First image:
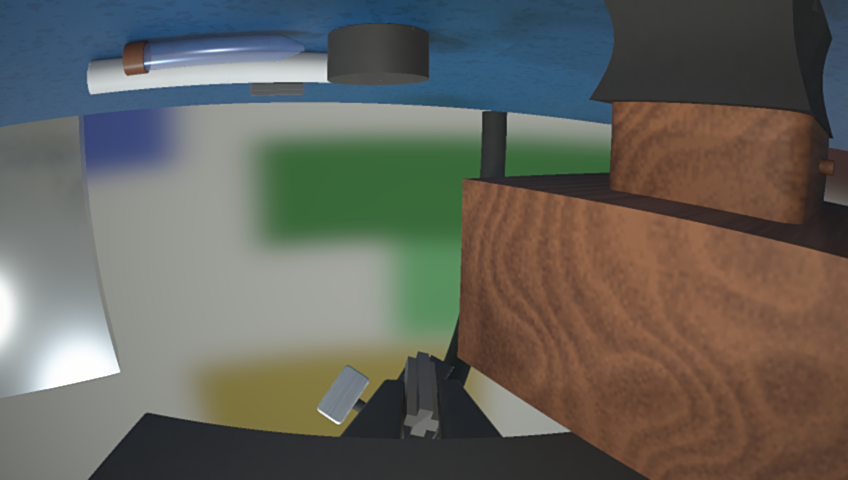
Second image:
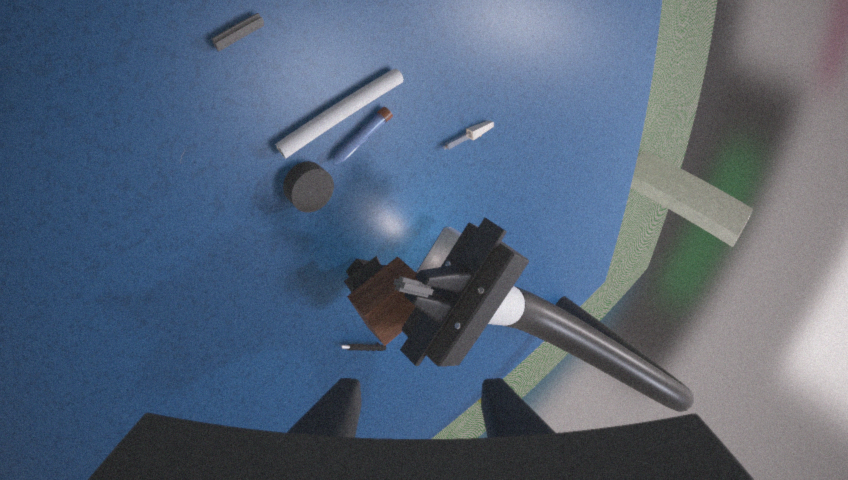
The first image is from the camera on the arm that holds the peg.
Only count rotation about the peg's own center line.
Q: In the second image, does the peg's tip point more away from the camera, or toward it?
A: toward
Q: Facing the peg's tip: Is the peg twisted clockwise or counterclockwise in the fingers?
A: counterclockwise
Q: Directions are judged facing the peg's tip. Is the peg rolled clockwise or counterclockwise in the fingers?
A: counterclockwise
